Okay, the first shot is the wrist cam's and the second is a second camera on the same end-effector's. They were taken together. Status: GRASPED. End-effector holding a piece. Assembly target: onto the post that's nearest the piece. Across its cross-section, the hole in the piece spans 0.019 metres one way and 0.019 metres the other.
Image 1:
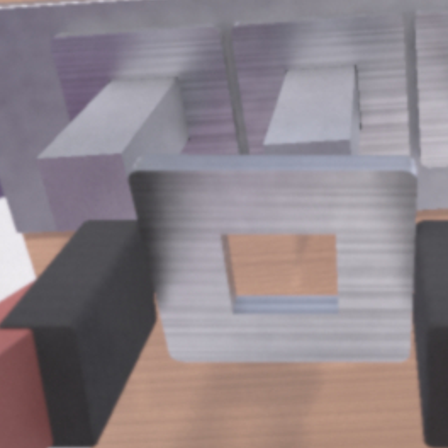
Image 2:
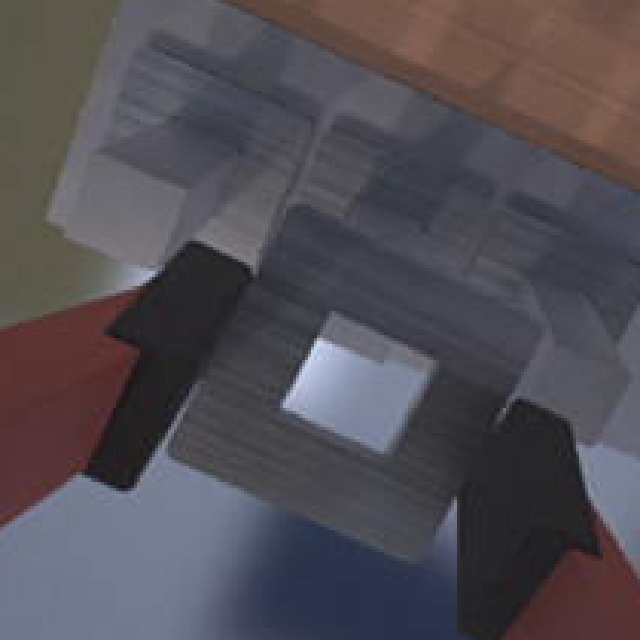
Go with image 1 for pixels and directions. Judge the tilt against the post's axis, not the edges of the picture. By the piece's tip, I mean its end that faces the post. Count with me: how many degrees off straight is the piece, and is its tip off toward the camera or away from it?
9 degrees, toward the camera.

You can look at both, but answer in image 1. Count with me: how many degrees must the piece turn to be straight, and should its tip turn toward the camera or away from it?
9 degrees, away from the camera.

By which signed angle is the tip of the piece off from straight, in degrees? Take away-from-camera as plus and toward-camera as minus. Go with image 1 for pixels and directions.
-9°

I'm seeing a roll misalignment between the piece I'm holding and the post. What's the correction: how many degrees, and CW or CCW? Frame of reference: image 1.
4° CCW

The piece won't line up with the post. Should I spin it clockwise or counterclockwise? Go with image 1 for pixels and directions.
Spin it 4° counterclockwise.

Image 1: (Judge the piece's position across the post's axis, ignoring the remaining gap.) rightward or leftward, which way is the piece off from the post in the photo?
leftward

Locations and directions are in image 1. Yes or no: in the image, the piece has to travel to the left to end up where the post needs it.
No

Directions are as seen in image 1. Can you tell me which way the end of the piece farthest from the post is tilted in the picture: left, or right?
Right

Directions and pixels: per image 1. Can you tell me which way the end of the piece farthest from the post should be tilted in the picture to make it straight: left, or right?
Left

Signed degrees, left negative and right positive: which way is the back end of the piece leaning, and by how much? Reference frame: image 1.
+2°
